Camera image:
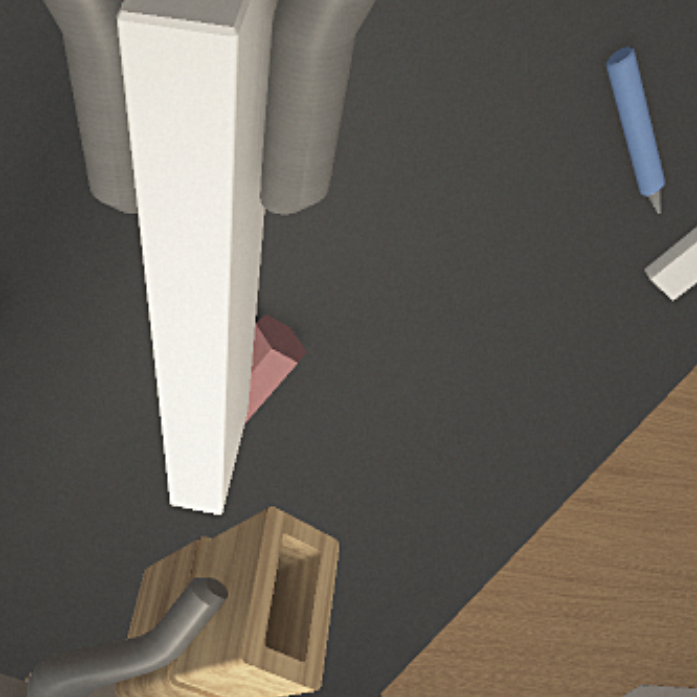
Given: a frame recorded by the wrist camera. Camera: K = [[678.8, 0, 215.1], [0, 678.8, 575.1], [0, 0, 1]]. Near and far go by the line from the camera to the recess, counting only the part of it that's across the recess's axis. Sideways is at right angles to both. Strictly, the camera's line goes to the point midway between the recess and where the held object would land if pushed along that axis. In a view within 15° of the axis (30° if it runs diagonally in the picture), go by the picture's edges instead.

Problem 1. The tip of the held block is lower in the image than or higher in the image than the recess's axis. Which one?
Higher

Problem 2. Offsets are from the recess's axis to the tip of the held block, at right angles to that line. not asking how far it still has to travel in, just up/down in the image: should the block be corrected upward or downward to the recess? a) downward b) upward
a

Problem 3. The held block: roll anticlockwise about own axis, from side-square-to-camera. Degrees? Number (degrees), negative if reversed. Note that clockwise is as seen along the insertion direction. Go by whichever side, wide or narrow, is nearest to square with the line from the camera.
-12.9

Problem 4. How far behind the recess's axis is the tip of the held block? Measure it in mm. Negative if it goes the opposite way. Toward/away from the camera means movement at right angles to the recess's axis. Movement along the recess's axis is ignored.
-5.7

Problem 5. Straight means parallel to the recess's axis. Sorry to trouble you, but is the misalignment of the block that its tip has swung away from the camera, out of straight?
Yes

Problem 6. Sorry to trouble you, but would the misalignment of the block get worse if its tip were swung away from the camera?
Yes

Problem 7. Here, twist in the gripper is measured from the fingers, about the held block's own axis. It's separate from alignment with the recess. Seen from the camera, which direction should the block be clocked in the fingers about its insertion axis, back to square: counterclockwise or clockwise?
counterclockwise

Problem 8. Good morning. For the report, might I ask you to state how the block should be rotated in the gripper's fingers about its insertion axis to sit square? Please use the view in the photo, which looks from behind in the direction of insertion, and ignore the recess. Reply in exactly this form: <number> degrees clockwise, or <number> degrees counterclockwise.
13.0 degrees counterclockwise

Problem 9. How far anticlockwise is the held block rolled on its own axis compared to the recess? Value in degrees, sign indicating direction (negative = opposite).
-1.5

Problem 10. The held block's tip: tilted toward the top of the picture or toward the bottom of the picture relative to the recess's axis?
Down

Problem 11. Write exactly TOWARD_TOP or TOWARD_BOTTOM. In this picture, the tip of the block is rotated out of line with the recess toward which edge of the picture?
TOWARD_BOTTOM

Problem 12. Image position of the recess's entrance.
(294, 596)

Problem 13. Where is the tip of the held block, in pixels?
(210, 456)

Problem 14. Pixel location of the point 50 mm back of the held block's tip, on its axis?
(210, 236)

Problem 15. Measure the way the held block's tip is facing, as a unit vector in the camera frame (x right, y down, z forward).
[-0.01, 0.39, 0.92]

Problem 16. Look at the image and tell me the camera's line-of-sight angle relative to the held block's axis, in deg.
33.1°

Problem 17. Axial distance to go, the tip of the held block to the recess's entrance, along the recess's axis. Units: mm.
3.6 mm

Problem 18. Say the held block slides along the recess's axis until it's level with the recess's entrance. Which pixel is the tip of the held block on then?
(200, 463)

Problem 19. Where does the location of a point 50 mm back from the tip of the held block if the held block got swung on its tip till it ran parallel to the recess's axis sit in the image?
(407, 311)
